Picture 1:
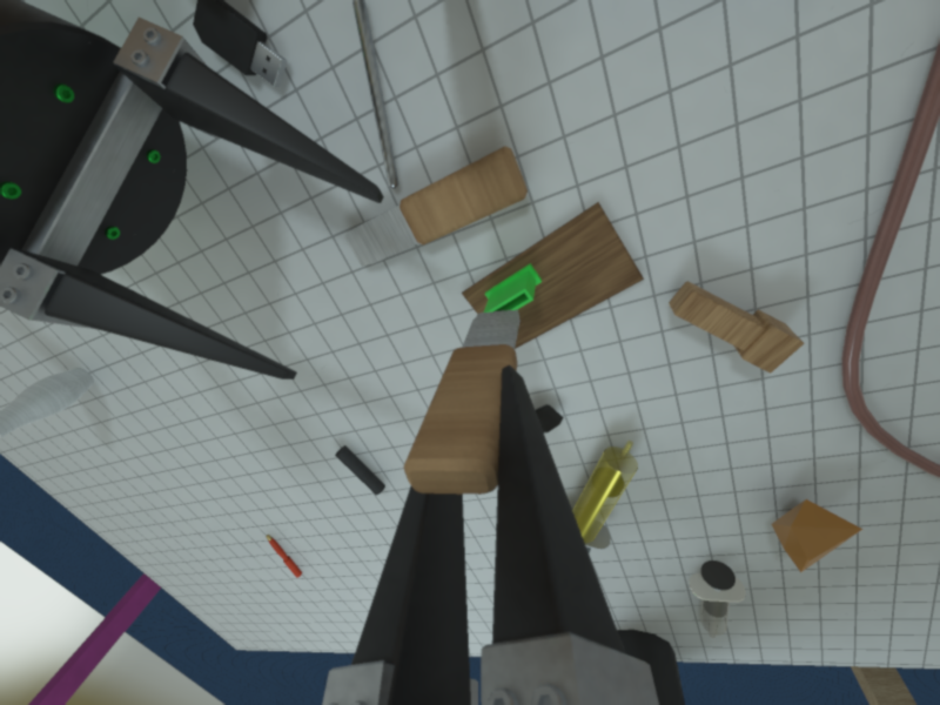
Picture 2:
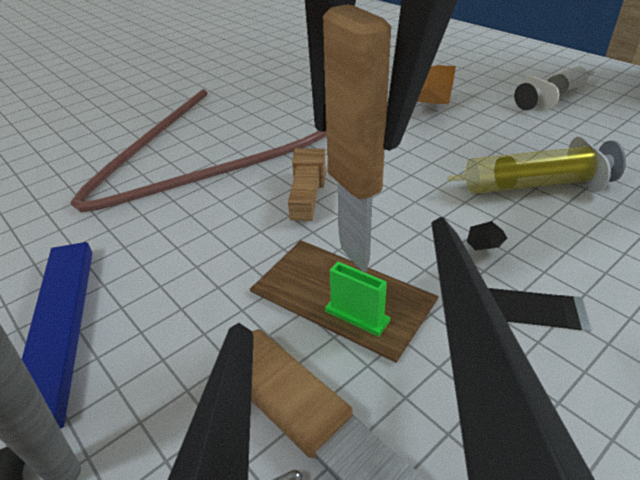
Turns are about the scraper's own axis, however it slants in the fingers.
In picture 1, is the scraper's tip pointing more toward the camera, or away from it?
away
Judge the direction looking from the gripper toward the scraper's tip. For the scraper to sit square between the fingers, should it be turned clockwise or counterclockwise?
counterclockwise
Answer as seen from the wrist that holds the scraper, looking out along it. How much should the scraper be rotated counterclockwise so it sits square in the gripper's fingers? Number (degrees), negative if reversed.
26.9
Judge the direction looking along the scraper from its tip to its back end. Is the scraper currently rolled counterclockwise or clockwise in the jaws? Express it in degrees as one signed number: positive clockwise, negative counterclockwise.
-26.9
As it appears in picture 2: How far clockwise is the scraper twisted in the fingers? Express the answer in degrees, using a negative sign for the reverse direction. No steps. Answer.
26.9
